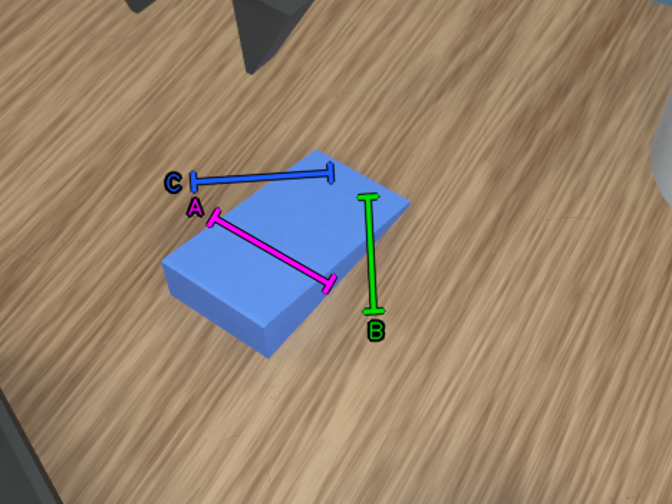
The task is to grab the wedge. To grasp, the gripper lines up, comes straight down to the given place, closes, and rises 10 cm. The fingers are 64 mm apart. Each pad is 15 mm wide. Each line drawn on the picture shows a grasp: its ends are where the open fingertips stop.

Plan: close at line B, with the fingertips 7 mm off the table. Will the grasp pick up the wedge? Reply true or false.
false
